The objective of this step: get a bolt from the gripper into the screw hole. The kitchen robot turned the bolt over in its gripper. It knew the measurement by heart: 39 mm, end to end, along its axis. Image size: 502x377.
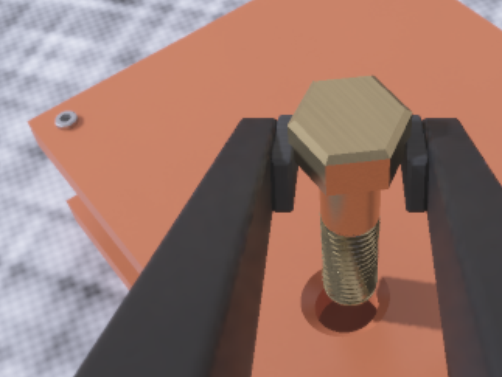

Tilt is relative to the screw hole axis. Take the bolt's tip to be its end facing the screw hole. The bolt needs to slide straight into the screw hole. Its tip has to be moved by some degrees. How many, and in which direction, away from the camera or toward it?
6 degrees, toward the camera.
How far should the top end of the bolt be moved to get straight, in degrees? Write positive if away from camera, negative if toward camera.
+6°
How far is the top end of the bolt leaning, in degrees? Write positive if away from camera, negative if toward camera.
-6°
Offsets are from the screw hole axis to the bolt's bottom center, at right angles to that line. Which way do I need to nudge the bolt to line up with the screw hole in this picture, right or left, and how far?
Left, 1.1 mm
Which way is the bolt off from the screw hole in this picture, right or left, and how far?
Right, 1.1 mm
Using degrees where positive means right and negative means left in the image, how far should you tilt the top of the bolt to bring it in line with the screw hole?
-5°
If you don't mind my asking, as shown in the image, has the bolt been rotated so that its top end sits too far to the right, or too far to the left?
Its top end sits 5° too far to the right.
